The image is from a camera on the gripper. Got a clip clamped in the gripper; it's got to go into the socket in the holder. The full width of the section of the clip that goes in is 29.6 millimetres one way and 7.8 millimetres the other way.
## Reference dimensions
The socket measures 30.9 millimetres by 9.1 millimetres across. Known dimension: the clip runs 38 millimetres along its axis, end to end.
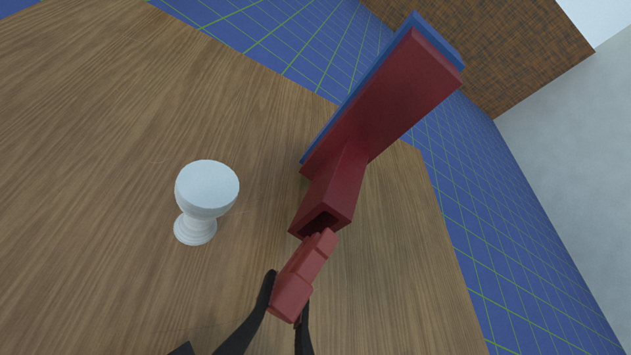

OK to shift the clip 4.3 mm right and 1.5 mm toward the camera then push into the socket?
Not yet. That move goes the wrong way. Tilt the clip's tail end 13° right and 8° toward the camera, pivoting on its leading end. Move the clip 4.3 mm left and 1.5 mm toward the camera. Then guide it straight in.

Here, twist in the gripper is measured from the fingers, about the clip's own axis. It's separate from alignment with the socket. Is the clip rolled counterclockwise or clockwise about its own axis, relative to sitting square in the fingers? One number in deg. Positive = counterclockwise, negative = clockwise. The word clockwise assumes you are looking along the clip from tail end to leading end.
1

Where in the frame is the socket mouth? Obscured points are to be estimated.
[316, 227]

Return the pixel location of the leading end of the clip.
[321, 237]

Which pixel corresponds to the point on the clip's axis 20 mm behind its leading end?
[297, 272]

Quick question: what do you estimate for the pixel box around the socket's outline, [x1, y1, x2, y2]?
[295, 209, 340, 241]

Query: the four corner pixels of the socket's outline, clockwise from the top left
[295, 232], [324, 209], [340, 220], [309, 241]

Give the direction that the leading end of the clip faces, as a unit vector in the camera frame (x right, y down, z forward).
[0.53, -0.64, 0.55]

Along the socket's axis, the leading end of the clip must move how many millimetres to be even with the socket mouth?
3.5 mm

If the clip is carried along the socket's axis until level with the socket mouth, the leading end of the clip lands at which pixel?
[323, 231]

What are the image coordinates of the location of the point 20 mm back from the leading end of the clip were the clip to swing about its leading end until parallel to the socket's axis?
[307, 275]

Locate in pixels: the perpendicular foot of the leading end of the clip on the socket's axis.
[313, 232]
